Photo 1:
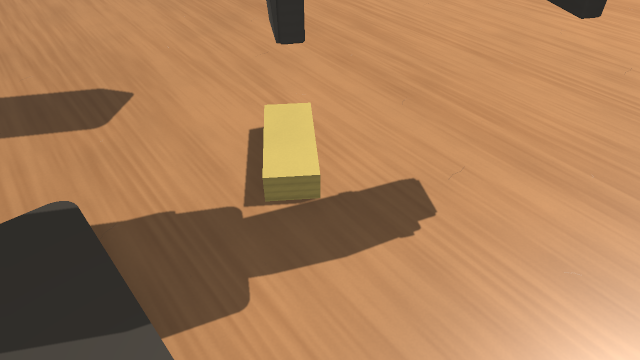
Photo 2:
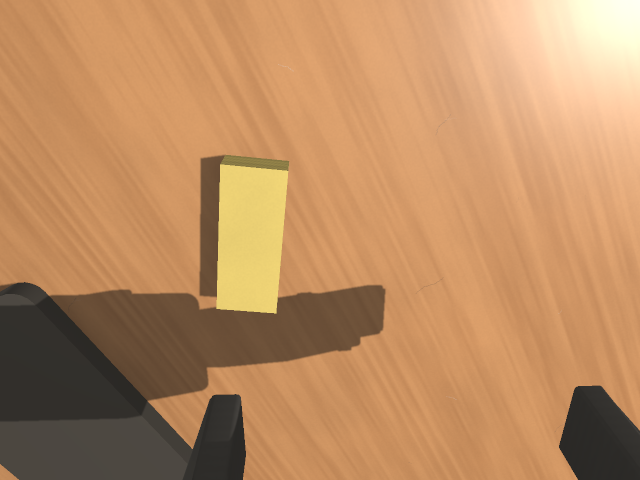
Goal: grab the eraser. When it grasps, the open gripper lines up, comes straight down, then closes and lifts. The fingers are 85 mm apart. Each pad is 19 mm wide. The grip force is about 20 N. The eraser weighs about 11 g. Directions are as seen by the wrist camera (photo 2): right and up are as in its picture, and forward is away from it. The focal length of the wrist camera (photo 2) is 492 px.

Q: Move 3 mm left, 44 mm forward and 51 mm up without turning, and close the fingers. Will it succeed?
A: No

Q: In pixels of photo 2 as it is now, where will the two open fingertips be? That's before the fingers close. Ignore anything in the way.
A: (254, 232) and (494, 228)

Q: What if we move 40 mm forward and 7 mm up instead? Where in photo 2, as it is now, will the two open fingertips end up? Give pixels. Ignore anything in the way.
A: (262, 361) and (507, 355)

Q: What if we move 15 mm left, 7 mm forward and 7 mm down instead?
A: (192, 440) and (497, 432)

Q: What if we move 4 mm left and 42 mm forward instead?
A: (251, 379) and (494, 374)

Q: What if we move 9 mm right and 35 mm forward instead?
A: (288, 385) and (541, 380)

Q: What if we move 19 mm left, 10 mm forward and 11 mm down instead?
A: (181, 449) and (480, 441)

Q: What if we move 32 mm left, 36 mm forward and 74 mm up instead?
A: (166, 162) and (419, 159)

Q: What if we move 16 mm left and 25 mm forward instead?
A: (205, 395) and (475, 388)
